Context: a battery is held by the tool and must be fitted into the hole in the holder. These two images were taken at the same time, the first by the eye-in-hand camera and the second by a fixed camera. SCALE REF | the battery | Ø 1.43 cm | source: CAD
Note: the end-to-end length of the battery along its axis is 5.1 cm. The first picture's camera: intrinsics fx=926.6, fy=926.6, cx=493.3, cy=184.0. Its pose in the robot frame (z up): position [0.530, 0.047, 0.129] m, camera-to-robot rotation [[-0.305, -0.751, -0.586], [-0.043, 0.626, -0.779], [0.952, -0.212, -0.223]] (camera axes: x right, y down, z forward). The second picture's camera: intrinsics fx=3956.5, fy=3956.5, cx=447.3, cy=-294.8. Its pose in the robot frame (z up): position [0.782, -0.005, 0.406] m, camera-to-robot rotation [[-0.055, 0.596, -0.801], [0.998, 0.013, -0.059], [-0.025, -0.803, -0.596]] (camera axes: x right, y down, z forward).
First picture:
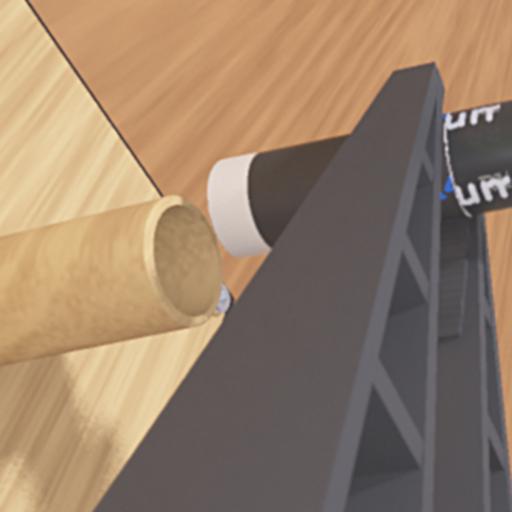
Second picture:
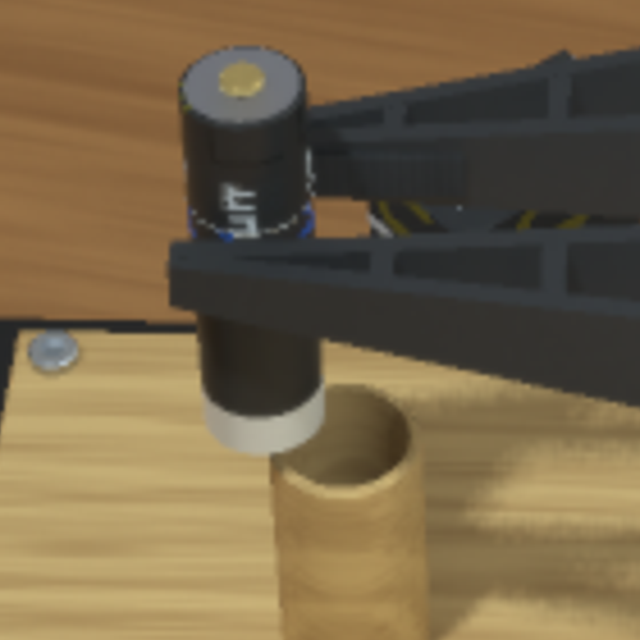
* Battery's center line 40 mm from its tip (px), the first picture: (502, 156)
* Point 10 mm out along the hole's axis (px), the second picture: (341, 378)
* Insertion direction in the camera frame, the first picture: [-0.95, 0.21, 0.22]

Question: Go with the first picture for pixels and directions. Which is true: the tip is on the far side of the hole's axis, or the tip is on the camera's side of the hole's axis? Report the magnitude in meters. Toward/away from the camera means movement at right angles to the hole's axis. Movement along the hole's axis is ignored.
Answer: Far side, 0.007 m

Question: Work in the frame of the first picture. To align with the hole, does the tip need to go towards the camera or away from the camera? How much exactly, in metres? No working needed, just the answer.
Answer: Towards, 0.007 m
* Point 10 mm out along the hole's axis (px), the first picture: (253, 245)
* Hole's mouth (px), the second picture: (344, 437)
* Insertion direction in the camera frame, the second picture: [0.02, 0.80, 0.60]
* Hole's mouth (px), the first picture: (187, 260)

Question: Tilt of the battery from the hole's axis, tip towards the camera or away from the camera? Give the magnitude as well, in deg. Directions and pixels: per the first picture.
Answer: Towards, 1°

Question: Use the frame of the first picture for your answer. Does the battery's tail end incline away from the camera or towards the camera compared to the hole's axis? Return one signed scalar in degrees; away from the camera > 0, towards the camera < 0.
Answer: 1
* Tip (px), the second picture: (264, 413)

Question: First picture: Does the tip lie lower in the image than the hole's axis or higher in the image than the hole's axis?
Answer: Higher

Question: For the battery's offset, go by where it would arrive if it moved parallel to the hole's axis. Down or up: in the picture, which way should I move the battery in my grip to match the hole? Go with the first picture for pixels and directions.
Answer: down
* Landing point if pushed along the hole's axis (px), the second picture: (266, 437)
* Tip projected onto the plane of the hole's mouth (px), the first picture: (206, 214)

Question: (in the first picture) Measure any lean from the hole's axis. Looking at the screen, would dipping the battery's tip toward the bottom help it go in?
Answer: Yes

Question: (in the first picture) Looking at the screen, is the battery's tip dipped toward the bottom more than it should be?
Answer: No
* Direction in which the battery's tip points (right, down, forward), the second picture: [0.02, 0.83, 0.56]
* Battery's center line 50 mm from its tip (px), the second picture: (242, 84)
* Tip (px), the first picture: (231, 209)
